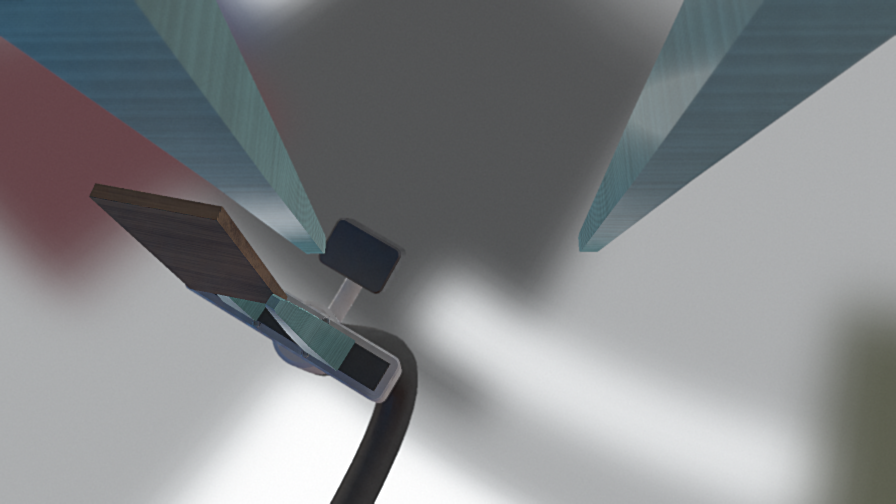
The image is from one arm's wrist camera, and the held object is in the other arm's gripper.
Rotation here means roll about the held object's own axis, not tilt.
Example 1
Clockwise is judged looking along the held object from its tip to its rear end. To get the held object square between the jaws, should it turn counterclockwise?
no

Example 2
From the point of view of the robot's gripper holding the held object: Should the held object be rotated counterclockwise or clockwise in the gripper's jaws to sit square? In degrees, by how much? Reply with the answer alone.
counterclockwise, 18.2 degrees
